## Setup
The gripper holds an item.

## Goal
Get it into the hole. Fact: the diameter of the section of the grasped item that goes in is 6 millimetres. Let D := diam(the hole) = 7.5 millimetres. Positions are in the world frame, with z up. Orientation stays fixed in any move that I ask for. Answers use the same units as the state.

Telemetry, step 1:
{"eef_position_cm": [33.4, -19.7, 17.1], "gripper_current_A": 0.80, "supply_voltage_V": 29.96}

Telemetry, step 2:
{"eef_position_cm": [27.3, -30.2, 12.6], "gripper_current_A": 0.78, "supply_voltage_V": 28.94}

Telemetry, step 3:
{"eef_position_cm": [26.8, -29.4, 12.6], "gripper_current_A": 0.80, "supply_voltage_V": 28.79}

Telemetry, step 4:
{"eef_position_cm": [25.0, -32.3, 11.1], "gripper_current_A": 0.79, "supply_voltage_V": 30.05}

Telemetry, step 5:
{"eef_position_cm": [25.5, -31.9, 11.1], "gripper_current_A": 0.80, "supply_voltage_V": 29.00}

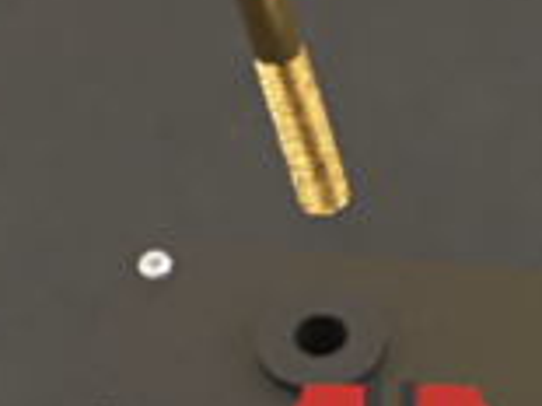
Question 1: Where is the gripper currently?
[25.5, -31.9, 11.1]

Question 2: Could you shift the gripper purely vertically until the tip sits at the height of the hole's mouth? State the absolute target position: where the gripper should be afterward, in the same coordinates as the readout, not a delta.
[25.5, -31.9, 8.4]

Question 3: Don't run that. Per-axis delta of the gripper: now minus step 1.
[-7.9, -12.2, -6.0]
